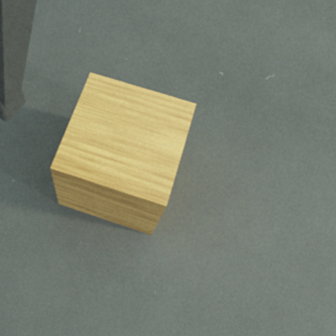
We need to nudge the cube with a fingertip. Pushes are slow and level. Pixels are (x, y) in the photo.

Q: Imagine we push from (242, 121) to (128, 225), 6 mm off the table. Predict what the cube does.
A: It slides, and turns clockwise by about 50° (seen from above).
